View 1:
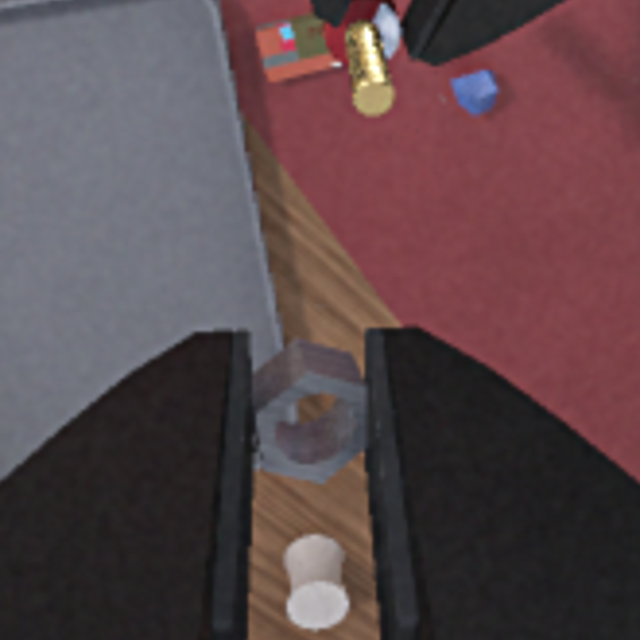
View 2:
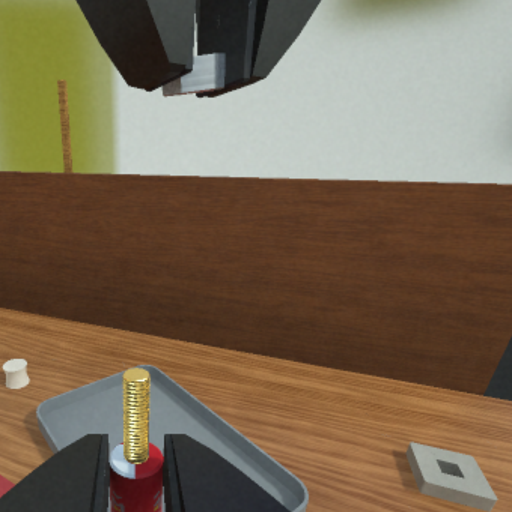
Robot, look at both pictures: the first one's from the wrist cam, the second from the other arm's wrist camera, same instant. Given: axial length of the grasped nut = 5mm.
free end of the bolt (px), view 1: (373, 98)
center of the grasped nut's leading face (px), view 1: (302, 390)
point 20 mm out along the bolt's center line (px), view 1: (387, 177)
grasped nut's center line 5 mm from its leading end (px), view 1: (315, 428)
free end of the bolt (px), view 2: (136, 374)
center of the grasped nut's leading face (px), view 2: (193, 92)
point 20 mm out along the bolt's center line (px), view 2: (136, 284)
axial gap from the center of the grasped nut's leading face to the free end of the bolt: 54 mm
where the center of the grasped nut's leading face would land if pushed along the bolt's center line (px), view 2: (181, 365)
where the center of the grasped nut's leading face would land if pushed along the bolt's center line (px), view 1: (297, 96)
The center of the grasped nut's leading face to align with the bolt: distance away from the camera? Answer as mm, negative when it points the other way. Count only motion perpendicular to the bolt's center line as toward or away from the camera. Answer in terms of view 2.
-5
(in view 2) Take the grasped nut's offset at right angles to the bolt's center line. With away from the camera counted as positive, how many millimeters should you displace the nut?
-5 mm
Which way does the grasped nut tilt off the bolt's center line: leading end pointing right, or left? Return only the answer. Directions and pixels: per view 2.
right
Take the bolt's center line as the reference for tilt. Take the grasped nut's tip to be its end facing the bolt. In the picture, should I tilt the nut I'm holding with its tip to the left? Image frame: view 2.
Yes
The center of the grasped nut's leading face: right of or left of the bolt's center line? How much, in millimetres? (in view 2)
right, 10 mm
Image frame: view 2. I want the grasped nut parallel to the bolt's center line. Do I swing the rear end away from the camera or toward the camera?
away
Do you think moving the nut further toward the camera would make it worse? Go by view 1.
Yes
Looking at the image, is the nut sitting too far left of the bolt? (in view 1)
Yes
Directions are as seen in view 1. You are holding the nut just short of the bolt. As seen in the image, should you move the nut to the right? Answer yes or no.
Yes
